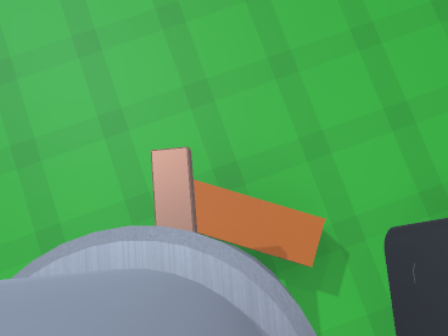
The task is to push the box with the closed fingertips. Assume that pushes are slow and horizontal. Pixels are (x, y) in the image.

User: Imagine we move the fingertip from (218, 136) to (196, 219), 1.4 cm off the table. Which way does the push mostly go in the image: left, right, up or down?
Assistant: down

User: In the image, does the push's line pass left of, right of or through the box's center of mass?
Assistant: Left of it

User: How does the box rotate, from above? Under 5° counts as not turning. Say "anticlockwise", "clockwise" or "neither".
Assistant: anticlockwise
